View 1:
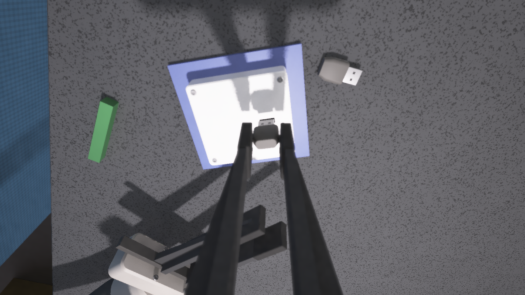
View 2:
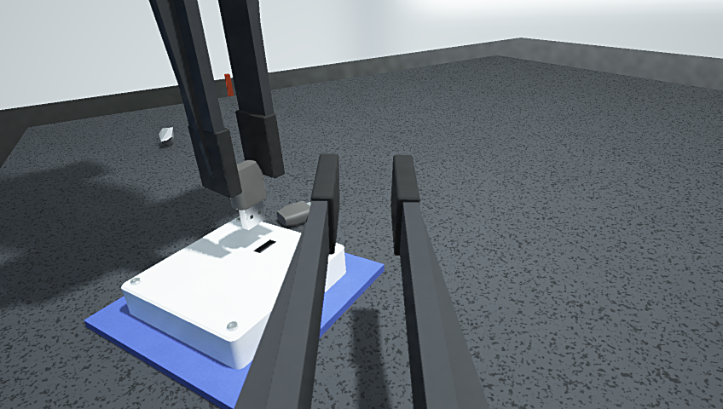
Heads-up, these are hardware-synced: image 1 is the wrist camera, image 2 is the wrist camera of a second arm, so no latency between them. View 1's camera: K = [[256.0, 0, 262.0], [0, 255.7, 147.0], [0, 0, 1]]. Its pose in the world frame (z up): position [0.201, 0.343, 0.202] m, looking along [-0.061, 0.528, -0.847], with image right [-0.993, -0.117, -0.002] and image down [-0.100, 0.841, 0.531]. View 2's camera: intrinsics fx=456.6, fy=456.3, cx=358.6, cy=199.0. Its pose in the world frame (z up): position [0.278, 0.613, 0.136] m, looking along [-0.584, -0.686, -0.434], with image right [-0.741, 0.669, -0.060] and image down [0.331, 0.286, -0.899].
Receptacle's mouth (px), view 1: [267, 121]
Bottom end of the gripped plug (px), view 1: [266, 122]
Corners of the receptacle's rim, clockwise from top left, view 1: [258, 119], [274, 117], [275, 122], [260, 125]
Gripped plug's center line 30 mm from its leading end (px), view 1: [266, 143]
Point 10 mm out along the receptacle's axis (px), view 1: [267, 127]
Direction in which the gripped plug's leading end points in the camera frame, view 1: [0.02, -0.53, 0.85]
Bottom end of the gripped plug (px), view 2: [254, 223]
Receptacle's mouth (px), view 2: [265, 246]
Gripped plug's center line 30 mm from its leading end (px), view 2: [243, 167]
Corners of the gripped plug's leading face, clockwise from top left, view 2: [242, 228], [259, 217], [266, 219], [248, 230]
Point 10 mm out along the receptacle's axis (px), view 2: [262, 228]
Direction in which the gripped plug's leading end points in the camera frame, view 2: [0.07, 0.89, 0.45]
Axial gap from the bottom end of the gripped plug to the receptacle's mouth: 11.7 mm
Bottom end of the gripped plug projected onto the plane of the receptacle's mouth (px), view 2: [258, 244]
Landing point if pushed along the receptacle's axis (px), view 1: [266, 115]

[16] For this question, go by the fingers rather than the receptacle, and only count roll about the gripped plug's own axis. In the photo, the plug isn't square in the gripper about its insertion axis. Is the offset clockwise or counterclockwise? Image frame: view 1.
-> Counterclockwise

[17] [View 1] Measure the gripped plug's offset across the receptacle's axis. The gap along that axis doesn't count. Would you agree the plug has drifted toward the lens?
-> Yes

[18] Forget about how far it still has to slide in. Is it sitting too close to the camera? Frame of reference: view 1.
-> Yes

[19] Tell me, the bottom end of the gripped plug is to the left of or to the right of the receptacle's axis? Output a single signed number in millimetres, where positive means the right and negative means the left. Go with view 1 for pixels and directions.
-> -0.8

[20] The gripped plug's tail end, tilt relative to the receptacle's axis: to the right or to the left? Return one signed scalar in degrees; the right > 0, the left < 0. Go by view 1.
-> -1
